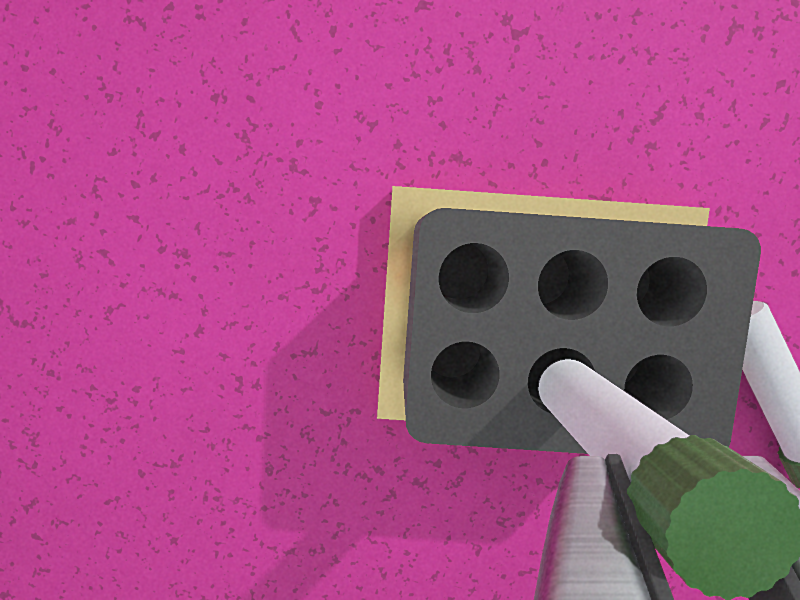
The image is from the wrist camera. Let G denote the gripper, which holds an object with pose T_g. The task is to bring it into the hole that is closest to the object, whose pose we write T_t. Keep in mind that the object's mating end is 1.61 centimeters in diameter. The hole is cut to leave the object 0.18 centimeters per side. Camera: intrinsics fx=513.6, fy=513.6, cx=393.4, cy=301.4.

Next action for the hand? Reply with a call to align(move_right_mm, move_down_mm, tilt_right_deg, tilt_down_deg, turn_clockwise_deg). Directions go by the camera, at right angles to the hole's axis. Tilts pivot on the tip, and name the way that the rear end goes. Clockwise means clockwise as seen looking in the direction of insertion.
align(-0.8, -1.0, 0, 0, 0)
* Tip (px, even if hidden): [565, 386]
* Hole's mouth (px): [562, 381]
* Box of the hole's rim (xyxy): [527, 348, 596, 414]
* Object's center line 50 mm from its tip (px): [653, 463]
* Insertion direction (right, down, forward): [0.00, -0.13, 0.99]
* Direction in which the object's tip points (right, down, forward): [0.00, -0.13, 0.99]
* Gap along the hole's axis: 0.0011 m
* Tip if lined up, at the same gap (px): [563, 382]
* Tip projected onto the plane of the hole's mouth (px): [564, 385]
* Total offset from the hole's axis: 0.0013 m
